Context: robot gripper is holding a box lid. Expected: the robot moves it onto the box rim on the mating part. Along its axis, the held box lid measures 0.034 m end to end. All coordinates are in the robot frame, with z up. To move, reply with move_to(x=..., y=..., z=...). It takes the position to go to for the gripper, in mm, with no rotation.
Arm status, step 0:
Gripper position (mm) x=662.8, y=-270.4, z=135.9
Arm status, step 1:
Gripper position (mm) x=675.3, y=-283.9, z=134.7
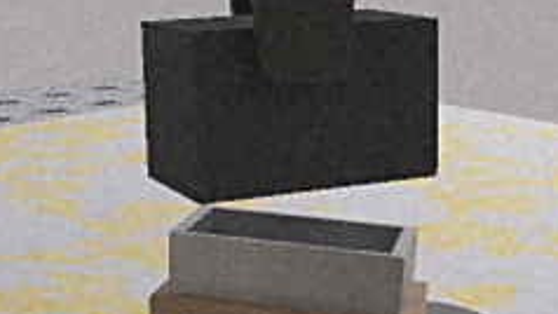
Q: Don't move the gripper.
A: move_to(x=675.3, y=-283.9, z=134.7)
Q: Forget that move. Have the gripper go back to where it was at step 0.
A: move_to(x=662.8, y=-270.4, z=135.9)
